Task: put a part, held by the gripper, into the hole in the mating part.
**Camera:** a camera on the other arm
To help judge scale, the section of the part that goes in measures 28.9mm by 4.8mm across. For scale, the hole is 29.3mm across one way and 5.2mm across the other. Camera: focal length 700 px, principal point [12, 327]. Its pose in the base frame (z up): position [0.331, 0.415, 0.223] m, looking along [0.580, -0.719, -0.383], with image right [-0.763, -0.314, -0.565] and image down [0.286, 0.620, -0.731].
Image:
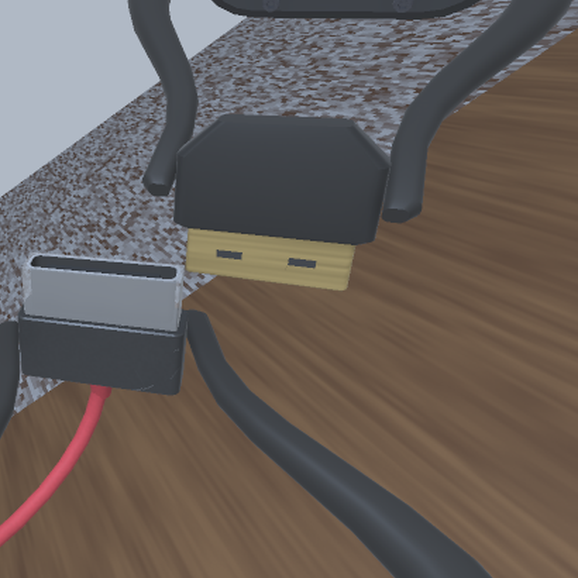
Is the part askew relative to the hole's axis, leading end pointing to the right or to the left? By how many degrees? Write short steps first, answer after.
Leading end at [263, 276]
20 mm back along its center line: [277, 173]
If it were straight, that would be at [278, 175]
The difference has a component of 1.0 px to the left
At about 6.08 px/mm, that's 1.0 / 6.08 = 0.2 mm
Its back end leans asin(0.2 / 20) = 1° that way, so its leading end points to the right
Answer: Right, 1 degree
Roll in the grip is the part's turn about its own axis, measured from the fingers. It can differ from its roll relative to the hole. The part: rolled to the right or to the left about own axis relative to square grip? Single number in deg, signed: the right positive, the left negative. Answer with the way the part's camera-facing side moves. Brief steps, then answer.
Across its leading end, its midline runs from [186, 266] to [347, 286]
Square in the fingers, that would run from [186, 266] to [346, 287]
So it's rolled about 1° to the right
Answer: +1
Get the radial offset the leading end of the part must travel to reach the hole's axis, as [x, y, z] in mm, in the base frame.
[26.2, 1.9, 15.7]
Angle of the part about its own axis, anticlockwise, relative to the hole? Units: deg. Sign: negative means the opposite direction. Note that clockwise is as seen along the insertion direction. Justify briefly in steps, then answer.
Across its leading end, its midline runs from [186, 266] to [347, 286]
Matched to the hole, that would run from [185, 270] to [346, 282]
So it's rolled about 6° clockwise
Answer: -6
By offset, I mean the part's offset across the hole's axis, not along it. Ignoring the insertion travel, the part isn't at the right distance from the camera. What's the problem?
It's too close to the camera.
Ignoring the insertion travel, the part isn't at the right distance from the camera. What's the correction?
Move it farther from the camera.
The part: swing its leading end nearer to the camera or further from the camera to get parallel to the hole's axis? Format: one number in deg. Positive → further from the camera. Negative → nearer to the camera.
+3
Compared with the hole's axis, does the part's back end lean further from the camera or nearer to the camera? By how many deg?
Further, 3 degrees
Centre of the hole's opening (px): [102, 267]
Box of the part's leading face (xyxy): [183, 261, 347, 292]
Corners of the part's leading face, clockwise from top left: [189, 261], [347, 280], [346, 292], [183, 271]
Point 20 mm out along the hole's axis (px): [102, 171]
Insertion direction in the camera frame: [0.06, 0.84, 0.54]
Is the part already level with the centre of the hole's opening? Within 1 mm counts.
Yes
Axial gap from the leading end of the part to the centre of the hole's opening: 0.5 mm
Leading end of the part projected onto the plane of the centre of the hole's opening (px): [263, 278]
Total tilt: 3 degrees
